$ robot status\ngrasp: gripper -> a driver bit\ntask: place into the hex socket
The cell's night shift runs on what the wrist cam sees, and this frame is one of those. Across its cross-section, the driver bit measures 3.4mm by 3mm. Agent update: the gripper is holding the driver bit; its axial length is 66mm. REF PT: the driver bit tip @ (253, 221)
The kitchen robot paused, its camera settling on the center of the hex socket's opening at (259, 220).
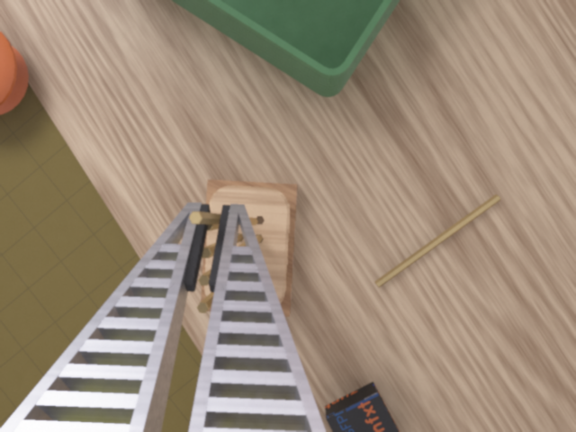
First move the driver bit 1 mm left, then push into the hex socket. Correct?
No. That move goes the wrong way. Swing the driver bit's tail end 5° right and 3° down in the image, pivoting on its tip. Move the driver bit 1 mm right. Then slide it straight in.
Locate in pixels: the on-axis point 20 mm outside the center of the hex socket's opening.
(254, 222)
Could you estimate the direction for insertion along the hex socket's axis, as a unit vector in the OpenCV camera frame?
[0.04, -0.01, 1.00]
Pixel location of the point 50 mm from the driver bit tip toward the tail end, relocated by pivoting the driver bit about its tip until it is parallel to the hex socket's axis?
(231, 228)
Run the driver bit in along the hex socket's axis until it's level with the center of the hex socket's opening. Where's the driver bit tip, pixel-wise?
(258, 220)
